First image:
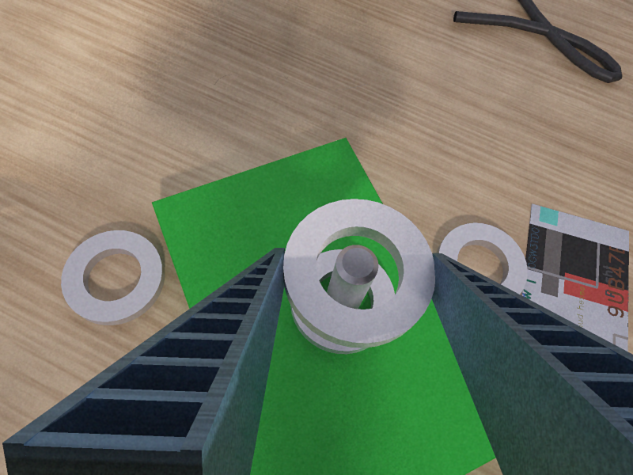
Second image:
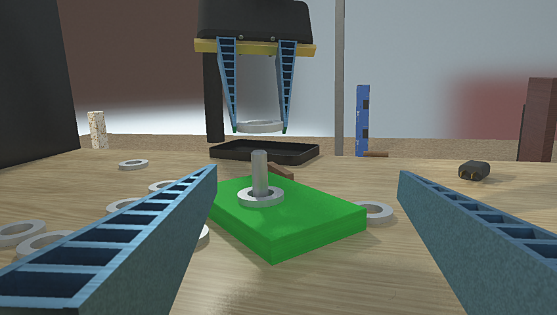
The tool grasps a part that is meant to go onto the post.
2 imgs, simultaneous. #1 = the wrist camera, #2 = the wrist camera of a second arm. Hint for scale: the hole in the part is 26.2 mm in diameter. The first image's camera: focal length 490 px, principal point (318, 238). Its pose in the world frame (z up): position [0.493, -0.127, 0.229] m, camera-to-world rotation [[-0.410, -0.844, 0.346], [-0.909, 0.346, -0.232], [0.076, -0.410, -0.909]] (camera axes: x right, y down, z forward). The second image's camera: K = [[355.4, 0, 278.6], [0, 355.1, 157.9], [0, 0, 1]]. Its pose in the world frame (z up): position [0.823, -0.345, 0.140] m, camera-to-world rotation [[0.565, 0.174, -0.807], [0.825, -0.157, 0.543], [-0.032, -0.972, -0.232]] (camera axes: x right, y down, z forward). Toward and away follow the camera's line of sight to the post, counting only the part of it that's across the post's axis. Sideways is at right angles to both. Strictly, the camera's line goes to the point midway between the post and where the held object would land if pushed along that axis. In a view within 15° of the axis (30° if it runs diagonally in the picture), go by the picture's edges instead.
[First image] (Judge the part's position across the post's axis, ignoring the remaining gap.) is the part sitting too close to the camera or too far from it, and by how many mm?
too close to the camera, 11.7 mm
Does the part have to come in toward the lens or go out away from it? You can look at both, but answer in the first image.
out
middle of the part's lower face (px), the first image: (356, 274)
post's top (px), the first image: (358, 262)
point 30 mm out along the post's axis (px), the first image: (373, 225)
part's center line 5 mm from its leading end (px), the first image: (359, 268)
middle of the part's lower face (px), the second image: (260, 129)
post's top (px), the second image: (258, 150)
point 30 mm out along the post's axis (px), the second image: (257, 119)
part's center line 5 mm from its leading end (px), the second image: (259, 124)
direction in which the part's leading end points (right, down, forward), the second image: [0.03, 0.97, 0.23]
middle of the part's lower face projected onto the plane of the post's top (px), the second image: (260, 148)
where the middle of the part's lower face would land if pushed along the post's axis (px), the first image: (348, 292)
